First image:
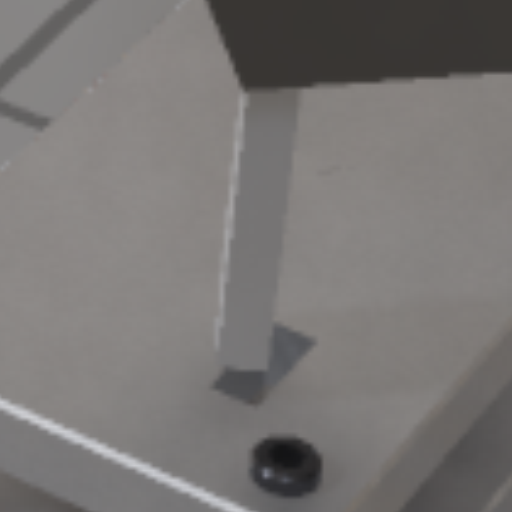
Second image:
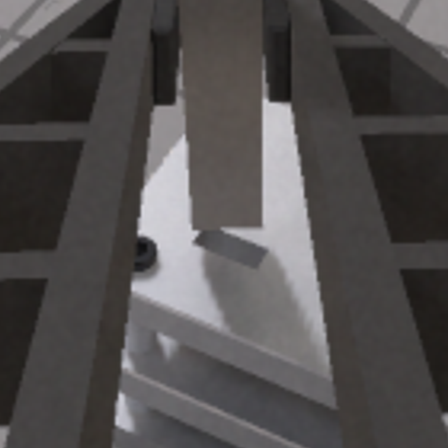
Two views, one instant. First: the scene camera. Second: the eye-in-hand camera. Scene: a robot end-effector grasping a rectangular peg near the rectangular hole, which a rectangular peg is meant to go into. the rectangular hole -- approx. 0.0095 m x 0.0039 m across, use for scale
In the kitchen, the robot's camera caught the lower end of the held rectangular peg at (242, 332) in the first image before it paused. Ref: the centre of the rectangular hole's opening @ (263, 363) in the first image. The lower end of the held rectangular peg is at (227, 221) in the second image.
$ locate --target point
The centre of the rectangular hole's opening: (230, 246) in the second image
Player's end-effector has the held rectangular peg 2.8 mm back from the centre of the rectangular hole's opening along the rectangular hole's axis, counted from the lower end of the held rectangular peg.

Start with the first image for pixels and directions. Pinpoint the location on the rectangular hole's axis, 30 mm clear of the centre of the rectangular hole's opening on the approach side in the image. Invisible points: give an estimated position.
(298, 13)
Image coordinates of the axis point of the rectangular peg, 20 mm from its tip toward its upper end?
(268, 109)
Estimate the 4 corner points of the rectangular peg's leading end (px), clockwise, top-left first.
(227, 294), (260, 298), (258, 371), (224, 367)
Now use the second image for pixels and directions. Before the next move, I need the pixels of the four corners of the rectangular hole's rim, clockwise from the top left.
(205, 223), (269, 249), (256, 270), (191, 243)
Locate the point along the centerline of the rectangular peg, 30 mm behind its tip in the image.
(221, 51)
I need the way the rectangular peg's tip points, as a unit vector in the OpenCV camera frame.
[0.00, 0.78, 0.62]
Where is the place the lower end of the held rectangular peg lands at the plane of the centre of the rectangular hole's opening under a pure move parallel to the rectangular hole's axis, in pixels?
(226, 236)
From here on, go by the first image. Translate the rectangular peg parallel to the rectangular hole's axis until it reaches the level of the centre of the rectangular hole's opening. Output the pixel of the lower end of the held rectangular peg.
(239, 364)
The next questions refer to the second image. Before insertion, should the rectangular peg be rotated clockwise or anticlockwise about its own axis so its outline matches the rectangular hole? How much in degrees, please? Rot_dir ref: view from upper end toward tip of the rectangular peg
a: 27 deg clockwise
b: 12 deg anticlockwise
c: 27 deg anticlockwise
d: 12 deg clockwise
a
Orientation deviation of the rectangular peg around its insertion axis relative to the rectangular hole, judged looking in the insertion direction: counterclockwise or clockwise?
counterclockwise
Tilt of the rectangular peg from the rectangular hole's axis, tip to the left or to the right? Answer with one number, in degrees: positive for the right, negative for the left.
+3
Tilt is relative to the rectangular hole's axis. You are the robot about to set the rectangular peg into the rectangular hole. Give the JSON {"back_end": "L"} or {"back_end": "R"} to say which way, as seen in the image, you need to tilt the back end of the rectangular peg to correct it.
{"back_end": "R"}
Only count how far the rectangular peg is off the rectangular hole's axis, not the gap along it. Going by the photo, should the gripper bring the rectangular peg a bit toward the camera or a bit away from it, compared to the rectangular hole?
A bit toward the camera, 1.7 mm.
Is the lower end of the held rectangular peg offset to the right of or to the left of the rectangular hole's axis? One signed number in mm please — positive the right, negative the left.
-0.5
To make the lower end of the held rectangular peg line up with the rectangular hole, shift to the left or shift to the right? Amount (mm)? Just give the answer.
right, 0.5 mm
